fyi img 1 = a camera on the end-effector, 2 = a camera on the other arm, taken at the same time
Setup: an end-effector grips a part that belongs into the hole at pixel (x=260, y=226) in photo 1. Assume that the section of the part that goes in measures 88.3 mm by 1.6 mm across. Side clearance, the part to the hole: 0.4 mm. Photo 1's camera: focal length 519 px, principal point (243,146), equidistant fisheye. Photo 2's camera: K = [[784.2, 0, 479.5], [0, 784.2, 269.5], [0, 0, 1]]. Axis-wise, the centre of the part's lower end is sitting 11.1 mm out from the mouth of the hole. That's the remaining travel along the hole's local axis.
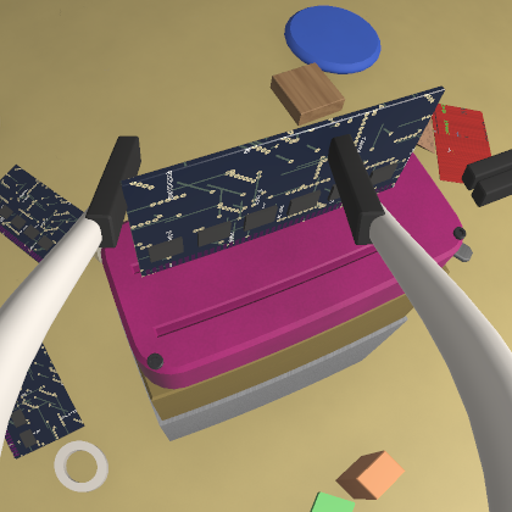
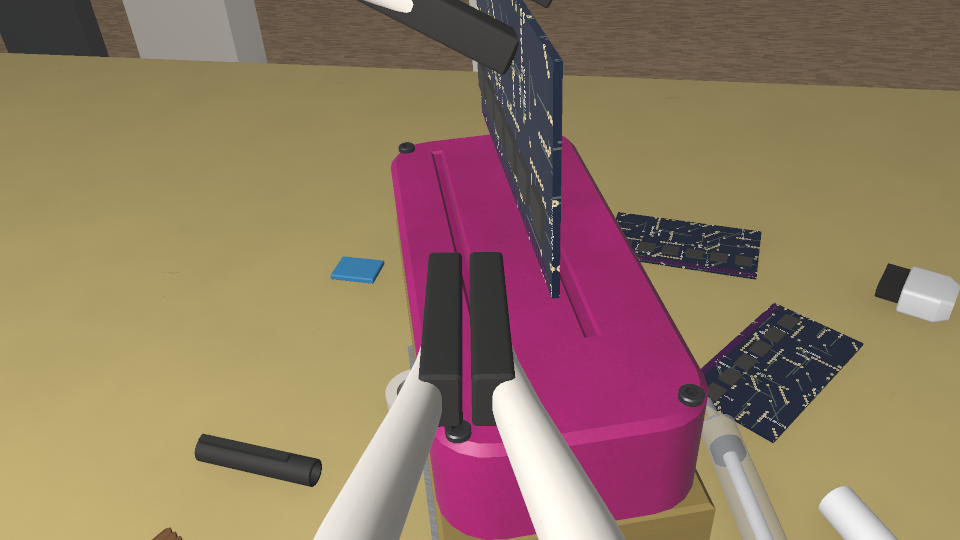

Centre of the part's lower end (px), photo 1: (277,228)
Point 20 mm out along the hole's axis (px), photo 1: (267,194)
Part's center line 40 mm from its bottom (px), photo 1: (298,151)
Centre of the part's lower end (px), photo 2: (513,188)
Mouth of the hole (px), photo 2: (544,221)
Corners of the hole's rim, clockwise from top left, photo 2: (508,145), (516,145), (595,329), (584,330)
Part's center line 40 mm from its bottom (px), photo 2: (509,26)
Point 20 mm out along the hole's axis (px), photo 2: (544,151)
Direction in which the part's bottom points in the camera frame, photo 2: [0.05, 0.81, 0.59]
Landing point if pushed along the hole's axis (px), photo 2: (514,227)
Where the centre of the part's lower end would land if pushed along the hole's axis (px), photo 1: (272,244)
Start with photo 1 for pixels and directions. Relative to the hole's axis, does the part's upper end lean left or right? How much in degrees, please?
0°
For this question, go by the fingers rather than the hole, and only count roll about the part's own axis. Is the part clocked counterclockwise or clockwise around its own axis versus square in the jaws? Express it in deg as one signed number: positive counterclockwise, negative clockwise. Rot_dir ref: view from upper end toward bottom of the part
22
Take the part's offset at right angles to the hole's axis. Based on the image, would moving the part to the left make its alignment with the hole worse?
No
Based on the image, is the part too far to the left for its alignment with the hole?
No
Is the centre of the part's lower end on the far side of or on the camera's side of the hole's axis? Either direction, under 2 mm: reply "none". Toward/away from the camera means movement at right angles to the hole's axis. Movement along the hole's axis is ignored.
Camera's side
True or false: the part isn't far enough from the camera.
True
